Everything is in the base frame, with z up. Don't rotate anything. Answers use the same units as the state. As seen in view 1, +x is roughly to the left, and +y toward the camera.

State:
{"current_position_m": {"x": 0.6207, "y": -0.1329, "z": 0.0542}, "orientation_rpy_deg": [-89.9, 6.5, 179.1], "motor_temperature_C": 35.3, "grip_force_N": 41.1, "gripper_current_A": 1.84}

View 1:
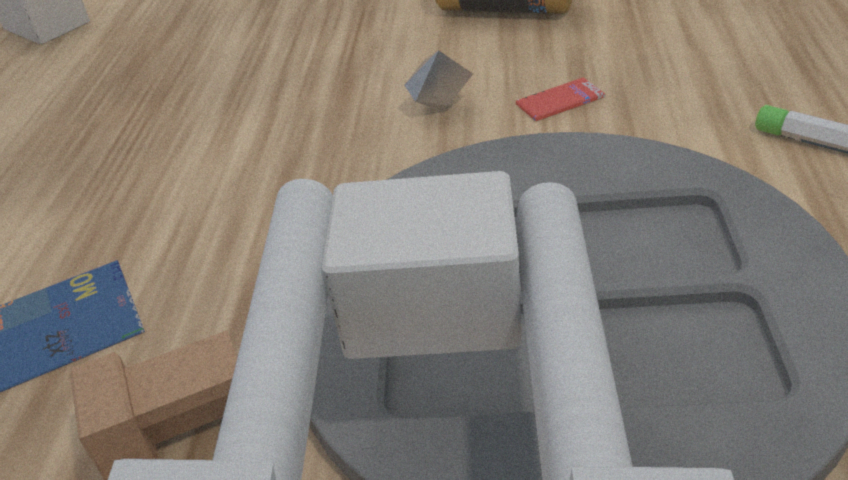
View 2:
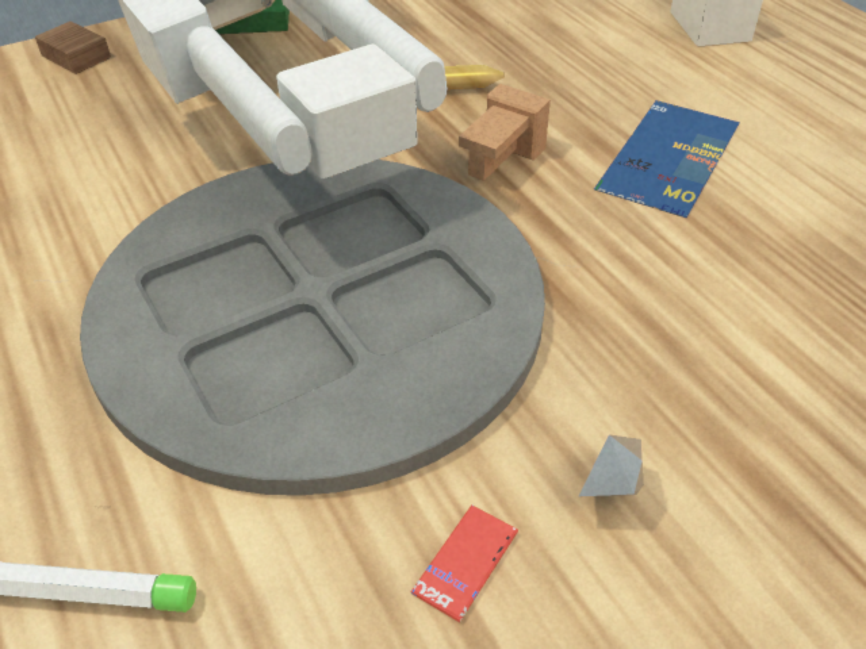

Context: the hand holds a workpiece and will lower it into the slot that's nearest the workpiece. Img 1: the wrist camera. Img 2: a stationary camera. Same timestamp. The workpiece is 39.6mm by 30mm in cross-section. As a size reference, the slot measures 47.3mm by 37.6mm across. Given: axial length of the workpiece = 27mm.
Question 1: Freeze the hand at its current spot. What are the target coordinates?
{"x": 0.6207, "y": -0.1329, "z": 0.0542}
